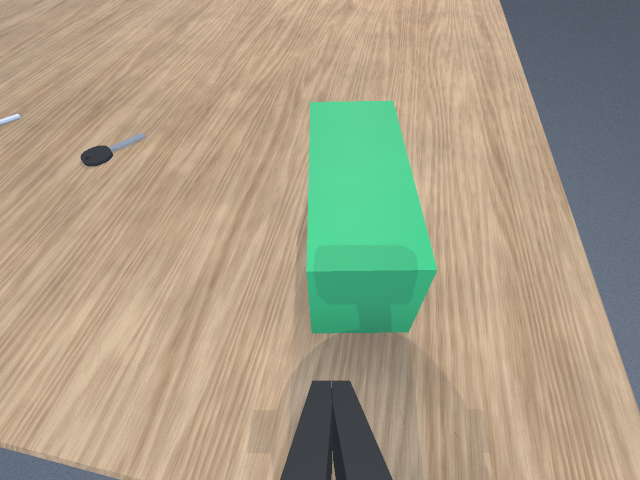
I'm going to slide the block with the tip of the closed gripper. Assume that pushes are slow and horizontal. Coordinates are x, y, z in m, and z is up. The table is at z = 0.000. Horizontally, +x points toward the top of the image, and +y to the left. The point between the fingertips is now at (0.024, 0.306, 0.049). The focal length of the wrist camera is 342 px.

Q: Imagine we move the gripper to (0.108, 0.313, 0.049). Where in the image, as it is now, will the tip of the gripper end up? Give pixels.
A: (315, 232)

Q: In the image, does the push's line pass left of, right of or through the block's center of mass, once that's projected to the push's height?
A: Left of it

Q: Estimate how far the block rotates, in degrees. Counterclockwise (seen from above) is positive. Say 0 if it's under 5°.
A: -9

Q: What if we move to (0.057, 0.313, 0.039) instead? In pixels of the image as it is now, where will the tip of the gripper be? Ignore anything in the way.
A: (314, 332)

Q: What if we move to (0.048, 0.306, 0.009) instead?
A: (329, 373)

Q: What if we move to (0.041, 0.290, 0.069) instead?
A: (376, 341)

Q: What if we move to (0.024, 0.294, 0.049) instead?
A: (364, 405)
